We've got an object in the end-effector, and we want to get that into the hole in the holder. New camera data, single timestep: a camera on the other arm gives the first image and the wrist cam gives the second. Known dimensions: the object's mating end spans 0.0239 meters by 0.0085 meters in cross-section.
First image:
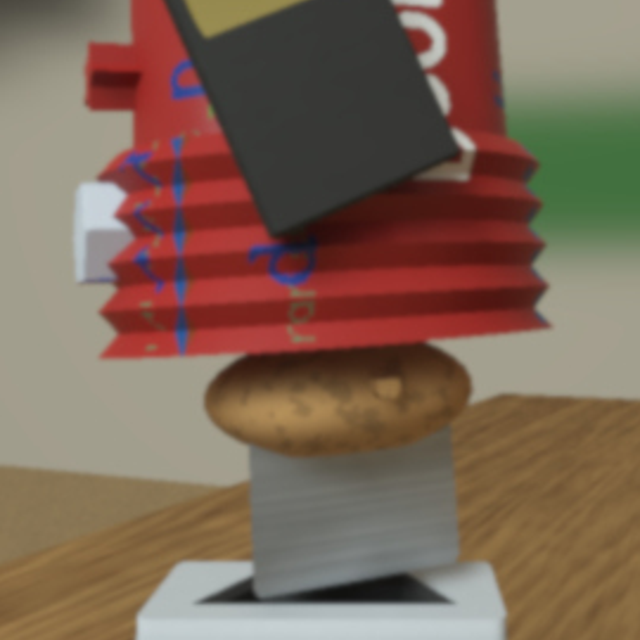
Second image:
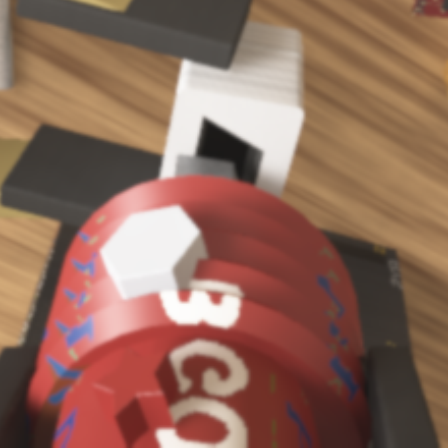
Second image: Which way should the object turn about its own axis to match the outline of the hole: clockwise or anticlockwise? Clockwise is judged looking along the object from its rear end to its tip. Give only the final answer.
clockwise
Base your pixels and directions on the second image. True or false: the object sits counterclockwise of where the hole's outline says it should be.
True.
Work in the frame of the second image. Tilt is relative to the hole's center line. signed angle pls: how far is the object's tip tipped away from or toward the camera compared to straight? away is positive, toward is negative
+3°
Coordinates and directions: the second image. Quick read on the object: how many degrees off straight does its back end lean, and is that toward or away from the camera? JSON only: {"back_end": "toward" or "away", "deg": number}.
{"back_end": "toward", "deg": 3}
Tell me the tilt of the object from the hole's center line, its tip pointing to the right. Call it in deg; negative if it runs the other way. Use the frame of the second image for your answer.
-2
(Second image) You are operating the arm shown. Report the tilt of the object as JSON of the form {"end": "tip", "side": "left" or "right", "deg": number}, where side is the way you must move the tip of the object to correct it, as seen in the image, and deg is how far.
{"end": "tip", "side": "right", "deg": 2}
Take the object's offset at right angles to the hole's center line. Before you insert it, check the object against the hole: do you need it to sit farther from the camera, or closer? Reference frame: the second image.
Closer
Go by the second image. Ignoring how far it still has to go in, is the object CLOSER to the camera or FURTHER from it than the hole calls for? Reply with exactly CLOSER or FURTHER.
FURTHER
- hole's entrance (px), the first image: (328, 587)
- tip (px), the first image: (347, 571)
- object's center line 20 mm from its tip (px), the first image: (338, 388)
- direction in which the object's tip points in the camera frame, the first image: [0.06, 0.98, -0.16]
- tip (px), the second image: (218, 202)
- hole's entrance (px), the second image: (221, 185)
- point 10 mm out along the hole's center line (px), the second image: (217, 229)
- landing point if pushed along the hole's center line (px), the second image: (219, 194)
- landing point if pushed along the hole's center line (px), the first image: (347, 587)
